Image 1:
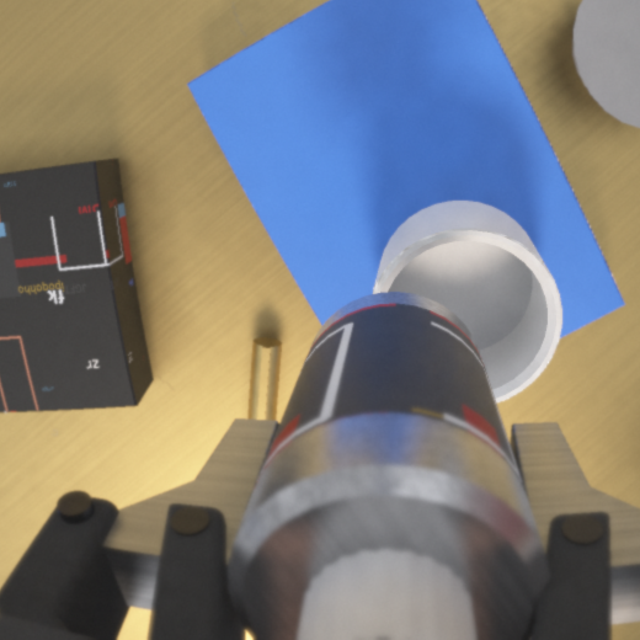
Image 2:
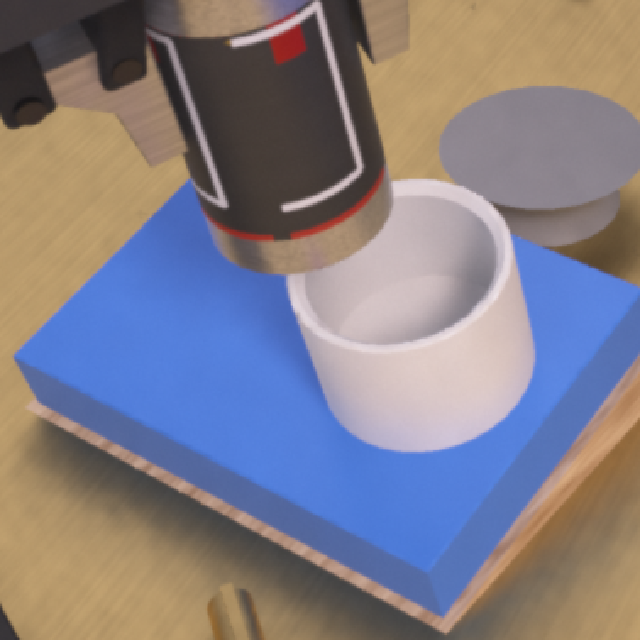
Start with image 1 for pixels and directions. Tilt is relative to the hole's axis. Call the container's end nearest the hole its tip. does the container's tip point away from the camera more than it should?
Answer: yes
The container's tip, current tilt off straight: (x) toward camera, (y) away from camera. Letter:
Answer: y
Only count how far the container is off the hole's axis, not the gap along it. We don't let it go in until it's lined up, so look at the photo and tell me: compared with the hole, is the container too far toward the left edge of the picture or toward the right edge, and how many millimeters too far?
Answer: Toward the left edge, 14.4 mm
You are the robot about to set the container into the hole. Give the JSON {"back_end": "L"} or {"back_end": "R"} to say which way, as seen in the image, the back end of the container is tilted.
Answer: {"back_end": "R"}
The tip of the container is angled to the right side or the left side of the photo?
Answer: It is angled to the left side.
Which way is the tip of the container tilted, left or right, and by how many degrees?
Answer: Left, 2 degrees
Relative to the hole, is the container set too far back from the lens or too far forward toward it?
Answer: Too far back from the lens, 0.9 mm.
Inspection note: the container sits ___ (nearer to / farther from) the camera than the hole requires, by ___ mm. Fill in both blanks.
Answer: Farther from, 0.9 mm
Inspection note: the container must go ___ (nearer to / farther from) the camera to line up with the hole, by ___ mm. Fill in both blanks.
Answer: Nearer to, 0.9 mm
